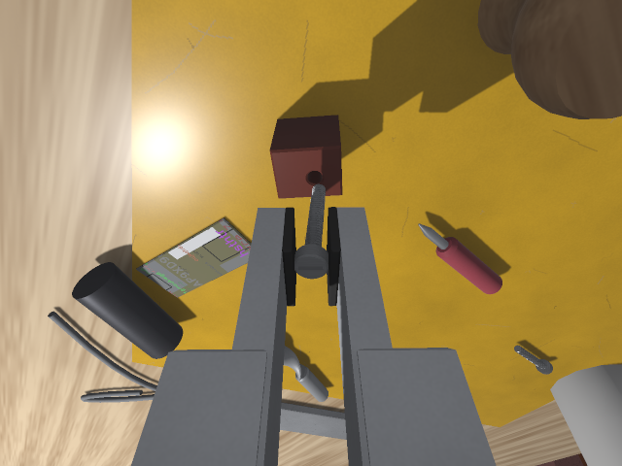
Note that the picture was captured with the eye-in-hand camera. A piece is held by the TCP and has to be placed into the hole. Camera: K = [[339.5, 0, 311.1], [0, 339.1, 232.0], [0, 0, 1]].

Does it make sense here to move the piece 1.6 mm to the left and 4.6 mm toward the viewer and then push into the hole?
Not yet. Tilt the piece's tail end 3° to the right, pivoting on its leading end. Then make that move, and slide it straight in.
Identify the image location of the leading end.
[318, 189]
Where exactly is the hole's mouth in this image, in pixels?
[314, 178]
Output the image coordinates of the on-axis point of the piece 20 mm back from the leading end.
[315, 224]
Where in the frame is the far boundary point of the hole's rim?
[314, 184]
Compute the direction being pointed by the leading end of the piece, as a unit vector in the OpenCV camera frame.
[0.07, -0.64, 0.76]
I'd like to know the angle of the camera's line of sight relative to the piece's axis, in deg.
33
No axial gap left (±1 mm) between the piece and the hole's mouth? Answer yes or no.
Yes
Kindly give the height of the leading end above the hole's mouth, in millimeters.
0.3
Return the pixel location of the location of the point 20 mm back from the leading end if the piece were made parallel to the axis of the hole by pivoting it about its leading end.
[318, 225]
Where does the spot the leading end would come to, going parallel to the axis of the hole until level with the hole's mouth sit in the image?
[318, 189]
